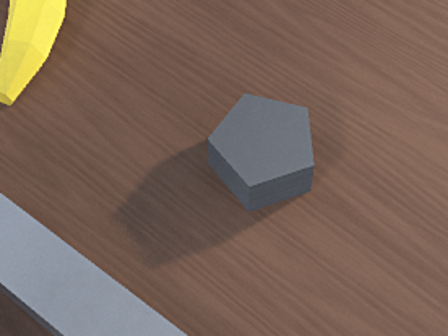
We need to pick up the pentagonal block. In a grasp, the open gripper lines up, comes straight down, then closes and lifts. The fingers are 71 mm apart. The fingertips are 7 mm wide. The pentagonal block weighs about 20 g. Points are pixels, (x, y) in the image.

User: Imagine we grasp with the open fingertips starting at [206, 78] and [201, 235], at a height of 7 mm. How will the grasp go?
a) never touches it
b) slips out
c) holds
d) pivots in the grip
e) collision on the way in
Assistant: b
